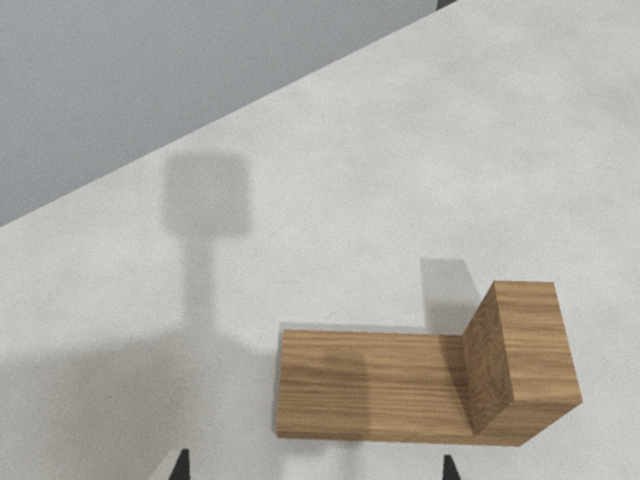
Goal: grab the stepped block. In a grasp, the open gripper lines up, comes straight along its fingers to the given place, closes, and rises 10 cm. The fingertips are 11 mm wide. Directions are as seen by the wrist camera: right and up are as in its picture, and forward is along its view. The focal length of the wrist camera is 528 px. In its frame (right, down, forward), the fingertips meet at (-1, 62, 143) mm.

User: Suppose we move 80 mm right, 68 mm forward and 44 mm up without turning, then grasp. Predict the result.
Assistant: It's held firmly, and lifts cleanly.

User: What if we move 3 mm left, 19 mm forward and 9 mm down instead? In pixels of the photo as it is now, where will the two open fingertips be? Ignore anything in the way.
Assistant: (194, 467) and (416, 472)

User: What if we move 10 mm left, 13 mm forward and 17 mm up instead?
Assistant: (167, 388) and (399, 393)
